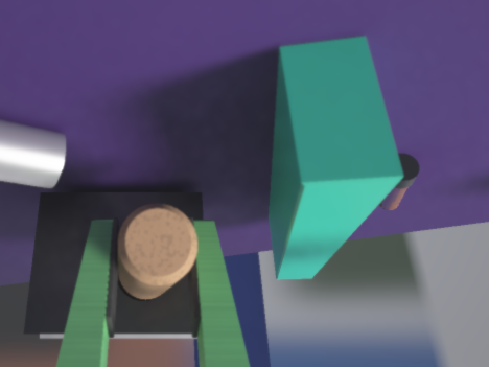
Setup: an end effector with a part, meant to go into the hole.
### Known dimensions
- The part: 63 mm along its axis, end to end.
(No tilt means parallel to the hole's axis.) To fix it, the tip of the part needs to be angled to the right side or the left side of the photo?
It needs to be angled to the right side.
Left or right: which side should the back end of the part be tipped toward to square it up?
Left
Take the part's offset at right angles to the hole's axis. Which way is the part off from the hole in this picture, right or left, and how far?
Right, 0.6 mm
